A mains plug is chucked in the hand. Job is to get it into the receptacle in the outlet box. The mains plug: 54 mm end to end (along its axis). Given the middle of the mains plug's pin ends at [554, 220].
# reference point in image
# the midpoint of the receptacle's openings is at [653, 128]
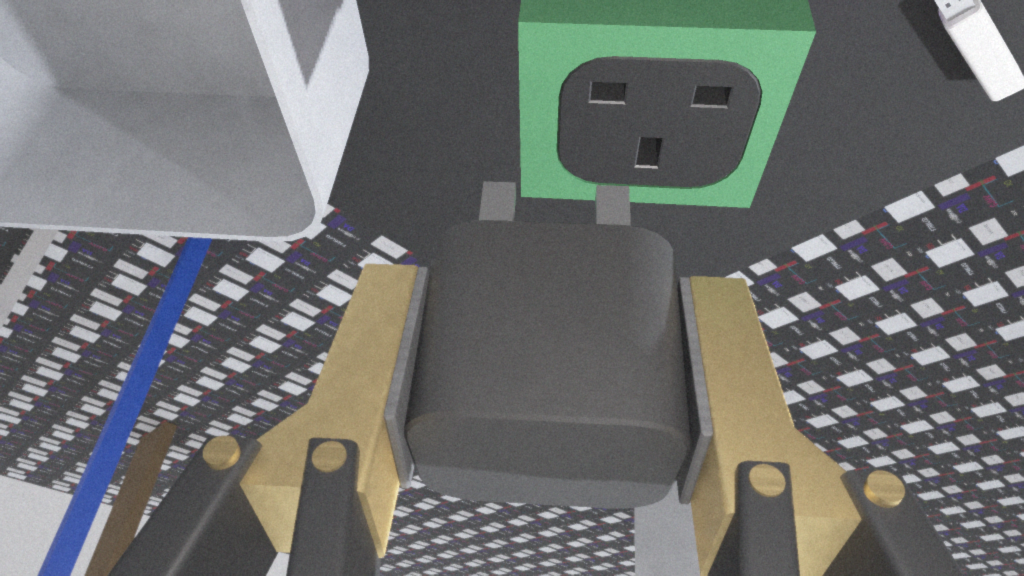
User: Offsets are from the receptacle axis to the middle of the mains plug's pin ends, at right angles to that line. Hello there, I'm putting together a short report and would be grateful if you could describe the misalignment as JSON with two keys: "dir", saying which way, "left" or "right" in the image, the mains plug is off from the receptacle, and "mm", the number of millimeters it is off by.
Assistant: {"dir": "left", "mm": 21}

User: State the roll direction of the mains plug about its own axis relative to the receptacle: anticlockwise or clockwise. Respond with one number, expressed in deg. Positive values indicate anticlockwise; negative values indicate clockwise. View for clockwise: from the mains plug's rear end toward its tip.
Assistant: 0

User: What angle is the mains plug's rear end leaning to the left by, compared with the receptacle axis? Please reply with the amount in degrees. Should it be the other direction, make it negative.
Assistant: -1

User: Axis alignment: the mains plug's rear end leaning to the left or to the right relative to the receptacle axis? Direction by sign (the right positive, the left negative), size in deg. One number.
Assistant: 1
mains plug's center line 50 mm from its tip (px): [545, 447]
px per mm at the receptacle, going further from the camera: 3.4
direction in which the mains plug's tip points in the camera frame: [0.07, -0.82, 0.58]
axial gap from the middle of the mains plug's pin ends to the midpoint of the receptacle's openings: 27 mm
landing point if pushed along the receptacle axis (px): [560, 132]
